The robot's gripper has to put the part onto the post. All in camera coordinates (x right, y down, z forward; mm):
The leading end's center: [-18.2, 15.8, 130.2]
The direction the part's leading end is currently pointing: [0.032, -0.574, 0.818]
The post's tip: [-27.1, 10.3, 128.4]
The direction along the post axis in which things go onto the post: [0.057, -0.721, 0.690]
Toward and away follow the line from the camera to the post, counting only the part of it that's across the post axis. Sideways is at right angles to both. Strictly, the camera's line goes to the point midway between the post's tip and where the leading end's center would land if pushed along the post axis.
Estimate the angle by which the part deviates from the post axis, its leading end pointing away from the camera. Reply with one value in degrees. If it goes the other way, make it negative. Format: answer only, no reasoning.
11

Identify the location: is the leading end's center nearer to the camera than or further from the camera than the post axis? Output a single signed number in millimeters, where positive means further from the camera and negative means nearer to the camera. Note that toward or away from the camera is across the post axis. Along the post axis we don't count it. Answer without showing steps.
2.6

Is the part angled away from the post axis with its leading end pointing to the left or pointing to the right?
Right

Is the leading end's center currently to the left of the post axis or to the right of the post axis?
Right
